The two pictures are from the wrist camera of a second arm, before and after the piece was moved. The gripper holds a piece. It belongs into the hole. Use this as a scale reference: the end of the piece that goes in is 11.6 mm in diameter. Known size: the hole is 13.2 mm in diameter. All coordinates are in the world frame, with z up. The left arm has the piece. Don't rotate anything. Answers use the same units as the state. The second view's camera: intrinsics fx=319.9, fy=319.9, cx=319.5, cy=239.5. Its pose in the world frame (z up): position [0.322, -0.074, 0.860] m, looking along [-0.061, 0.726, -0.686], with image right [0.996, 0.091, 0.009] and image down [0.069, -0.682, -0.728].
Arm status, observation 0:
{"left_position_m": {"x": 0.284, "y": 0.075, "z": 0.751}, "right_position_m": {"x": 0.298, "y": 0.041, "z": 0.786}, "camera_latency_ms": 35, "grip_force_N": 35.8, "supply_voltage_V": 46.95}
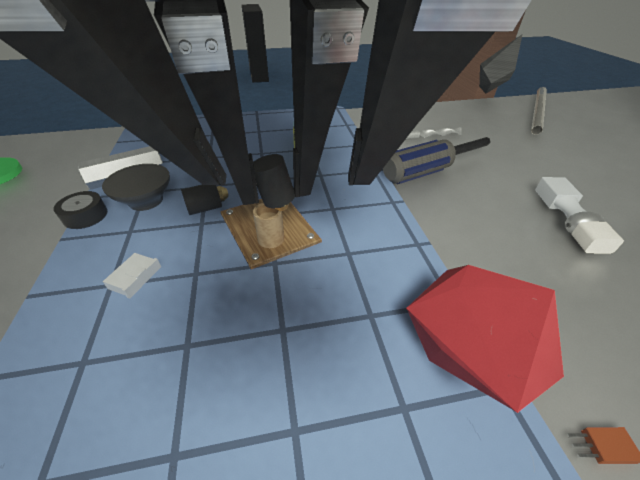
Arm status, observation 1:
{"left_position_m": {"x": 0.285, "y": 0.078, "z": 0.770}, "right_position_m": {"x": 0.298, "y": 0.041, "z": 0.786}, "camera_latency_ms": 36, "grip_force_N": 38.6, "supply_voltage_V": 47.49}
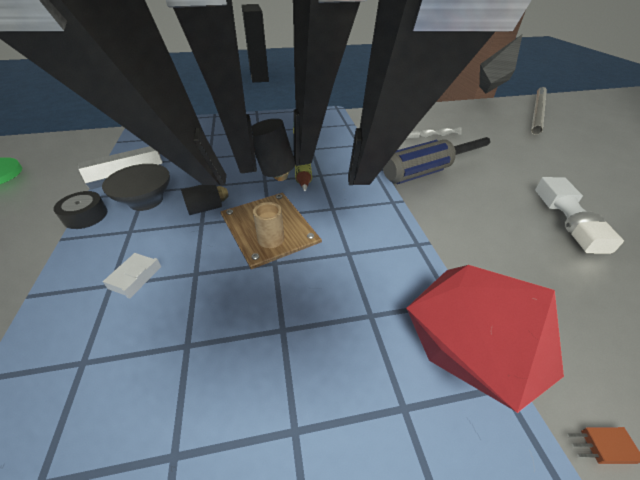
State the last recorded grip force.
38.6 N

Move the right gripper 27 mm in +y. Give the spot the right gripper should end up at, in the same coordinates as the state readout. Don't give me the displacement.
{"x": 0.298, "y": 0.068, "z": 0.786}

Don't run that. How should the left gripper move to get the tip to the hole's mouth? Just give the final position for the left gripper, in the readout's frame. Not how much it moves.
{"x": 0.275, "y": 0.074, "z": 0.749}

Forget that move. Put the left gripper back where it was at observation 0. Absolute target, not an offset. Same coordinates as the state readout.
{"x": 0.284, "y": 0.075, "z": 0.751}
